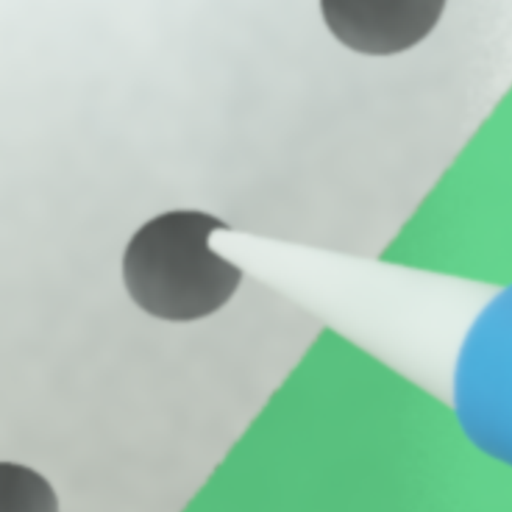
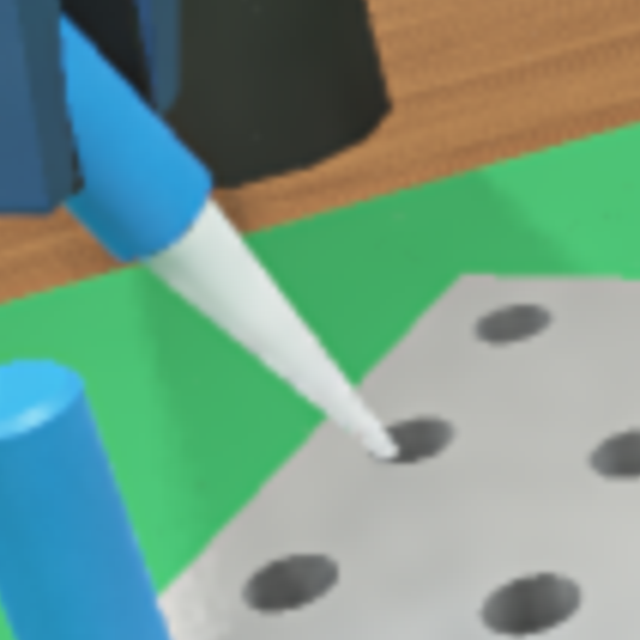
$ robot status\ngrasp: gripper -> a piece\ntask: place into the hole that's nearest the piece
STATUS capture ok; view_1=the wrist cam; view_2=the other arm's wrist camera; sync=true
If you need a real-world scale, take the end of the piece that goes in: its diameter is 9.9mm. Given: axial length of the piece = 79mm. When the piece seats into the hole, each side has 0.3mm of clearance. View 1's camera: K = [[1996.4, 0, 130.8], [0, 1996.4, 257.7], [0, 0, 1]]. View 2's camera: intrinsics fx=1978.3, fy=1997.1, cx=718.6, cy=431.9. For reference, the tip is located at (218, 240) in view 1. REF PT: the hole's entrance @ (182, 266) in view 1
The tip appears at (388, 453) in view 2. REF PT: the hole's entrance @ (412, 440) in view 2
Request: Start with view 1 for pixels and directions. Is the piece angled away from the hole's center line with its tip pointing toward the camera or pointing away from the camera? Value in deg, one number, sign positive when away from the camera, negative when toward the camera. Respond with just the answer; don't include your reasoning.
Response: 2
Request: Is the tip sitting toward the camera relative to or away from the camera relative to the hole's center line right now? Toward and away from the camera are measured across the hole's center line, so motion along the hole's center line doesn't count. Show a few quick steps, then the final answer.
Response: View 1: tip at (218, 240), hole at (182, 266)
View 2: tip at (388, 453), hole at (412, 440)
Let g be the gap along the axis, d the offset away from view 1's camera, and s the offset to the right in view 1
s ≈ 3.5 mm
In view 1 it looks -1.3 mm out along the axis: 0.43 g + 0.9 d - 0.02 s = -1.3
In view 2 it looks -0.7 mm out along the axis: 0.88 g + 0.46 d - 0.13 s = -0.7
Solving: g = 0.6 mm, d = -1.6 mm
Answer: toward
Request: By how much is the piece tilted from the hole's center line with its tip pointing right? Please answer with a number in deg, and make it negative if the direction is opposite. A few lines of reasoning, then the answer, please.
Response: Tip at (218, 240)
30 mm back along its center line: (434, 329)
If it were straight, that would be at (275, 410)
The difference has a component of 177.9 px right
At about 14.17 px/mm, that's 177.9 / 14.17 = 12.6 mm
Its back end leans asin(12.6 / 30) = 25° that way, so its tip points left
Answer: -25
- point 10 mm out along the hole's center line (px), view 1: (197, 317)
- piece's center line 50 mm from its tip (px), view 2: (97, 148)
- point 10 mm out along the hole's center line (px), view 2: (392, 365)
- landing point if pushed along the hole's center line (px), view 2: (390, 457)
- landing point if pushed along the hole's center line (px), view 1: (217, 237)
